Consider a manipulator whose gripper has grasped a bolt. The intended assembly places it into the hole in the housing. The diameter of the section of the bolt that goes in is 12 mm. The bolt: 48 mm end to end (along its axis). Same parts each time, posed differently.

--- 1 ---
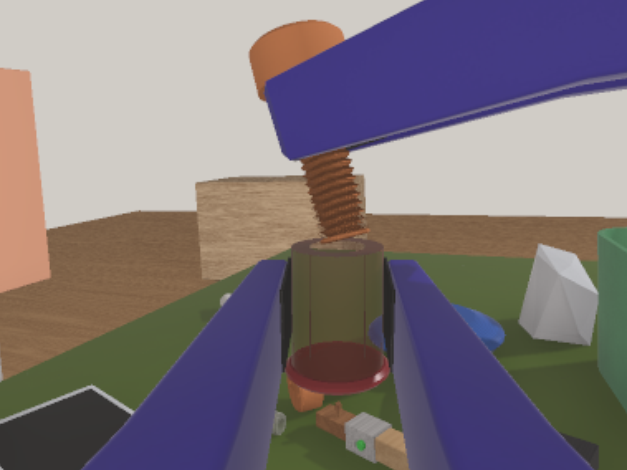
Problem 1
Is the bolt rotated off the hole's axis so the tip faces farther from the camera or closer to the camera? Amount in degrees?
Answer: 13 deg closer
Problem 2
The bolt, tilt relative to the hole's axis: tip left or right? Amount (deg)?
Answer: 14 deg right
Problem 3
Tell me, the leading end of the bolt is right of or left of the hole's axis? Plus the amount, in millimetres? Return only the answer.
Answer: 1.8 mm right

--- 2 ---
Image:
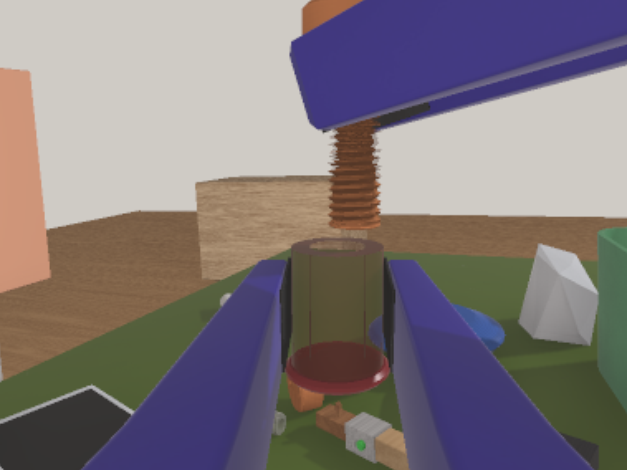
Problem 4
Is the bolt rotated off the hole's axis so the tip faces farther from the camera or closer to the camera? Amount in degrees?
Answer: 0 deg
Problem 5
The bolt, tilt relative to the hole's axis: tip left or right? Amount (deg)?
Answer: 0 deg
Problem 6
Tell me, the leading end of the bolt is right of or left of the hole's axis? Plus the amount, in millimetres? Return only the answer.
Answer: 3.8 mm right

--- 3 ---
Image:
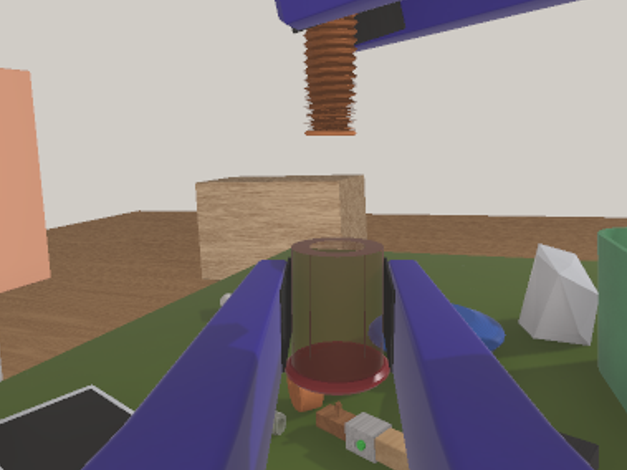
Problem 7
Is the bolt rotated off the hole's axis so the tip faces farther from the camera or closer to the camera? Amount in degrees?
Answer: 0 deg
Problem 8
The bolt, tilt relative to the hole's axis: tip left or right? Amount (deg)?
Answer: 0 deg
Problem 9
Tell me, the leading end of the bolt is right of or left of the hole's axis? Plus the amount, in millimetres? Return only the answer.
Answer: 1.5 mm left

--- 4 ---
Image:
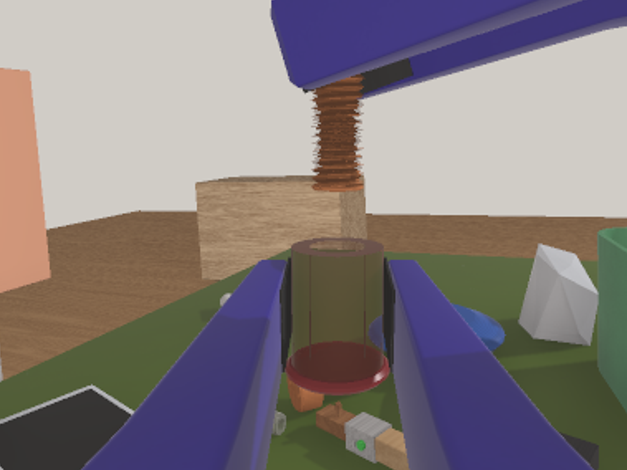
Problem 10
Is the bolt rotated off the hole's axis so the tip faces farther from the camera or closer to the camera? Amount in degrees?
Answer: 0 deg
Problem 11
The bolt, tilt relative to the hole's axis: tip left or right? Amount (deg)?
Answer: 0 deg
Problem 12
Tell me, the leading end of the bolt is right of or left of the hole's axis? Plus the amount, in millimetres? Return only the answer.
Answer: 0.0 mm

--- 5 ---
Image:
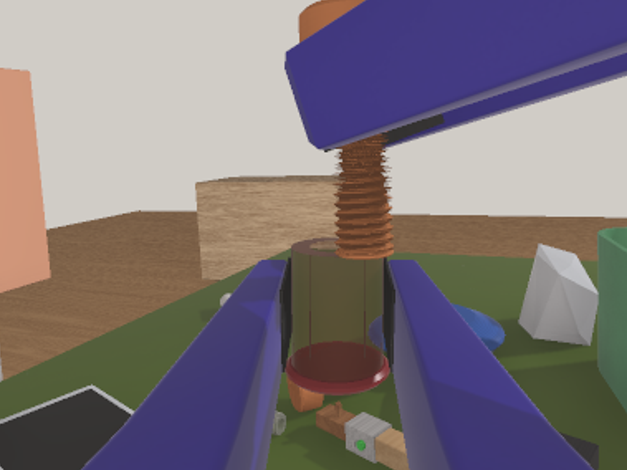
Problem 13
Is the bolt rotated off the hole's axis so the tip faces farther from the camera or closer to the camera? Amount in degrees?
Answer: 2 deg closer
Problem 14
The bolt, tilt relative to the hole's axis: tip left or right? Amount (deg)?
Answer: 2 deg right
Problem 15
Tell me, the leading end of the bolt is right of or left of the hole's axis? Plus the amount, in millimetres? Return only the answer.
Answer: 5.7 mm right

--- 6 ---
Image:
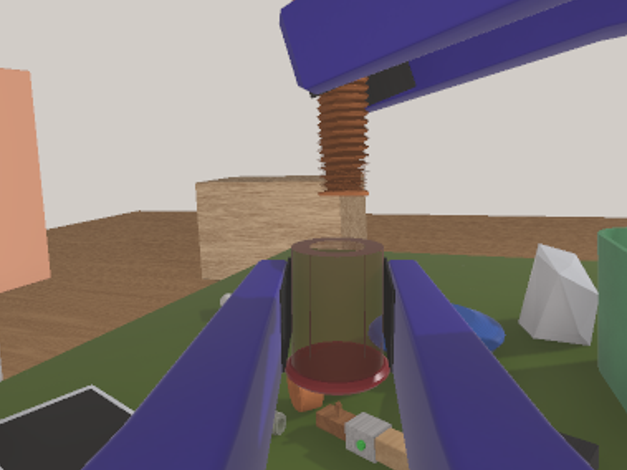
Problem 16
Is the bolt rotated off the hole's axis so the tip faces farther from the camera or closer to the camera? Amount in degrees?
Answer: 6 deg closer
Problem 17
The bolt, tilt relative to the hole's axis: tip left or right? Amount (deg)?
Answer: 0 deg
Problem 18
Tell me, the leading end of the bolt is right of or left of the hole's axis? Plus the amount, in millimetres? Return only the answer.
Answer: 1.4 mm right

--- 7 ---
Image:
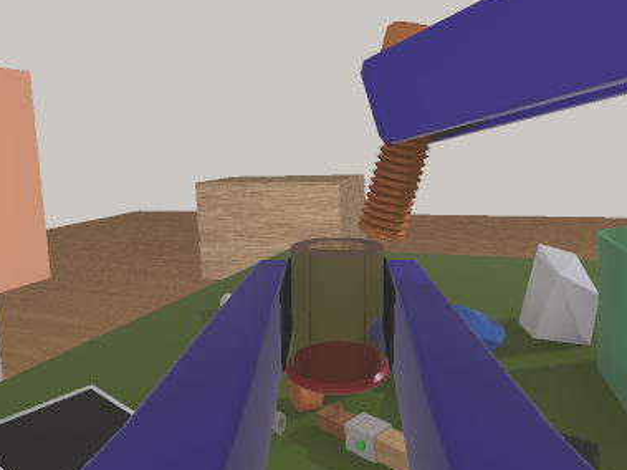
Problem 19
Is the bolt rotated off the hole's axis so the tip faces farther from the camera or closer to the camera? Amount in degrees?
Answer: 6 deg farther
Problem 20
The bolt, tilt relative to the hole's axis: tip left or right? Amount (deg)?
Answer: 15 deg left
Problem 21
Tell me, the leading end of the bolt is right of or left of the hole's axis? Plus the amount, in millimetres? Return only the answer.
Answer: 10.0 mm right

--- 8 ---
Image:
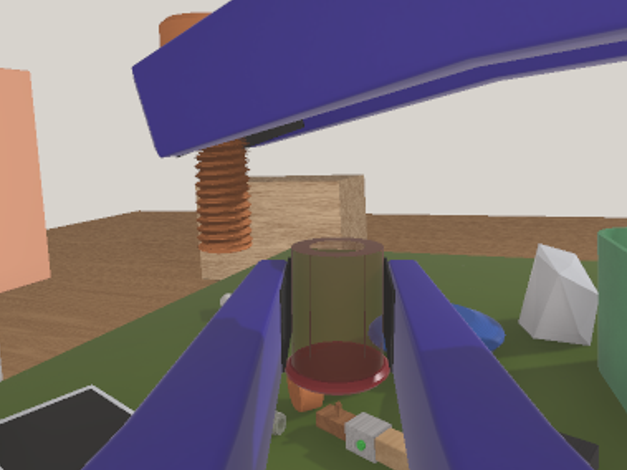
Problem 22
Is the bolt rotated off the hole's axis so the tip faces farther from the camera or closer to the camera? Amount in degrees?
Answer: 2 deg farther
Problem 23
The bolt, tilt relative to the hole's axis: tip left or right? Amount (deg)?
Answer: 1 deg right
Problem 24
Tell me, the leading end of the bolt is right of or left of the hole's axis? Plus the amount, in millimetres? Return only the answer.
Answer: 24.7 mm left
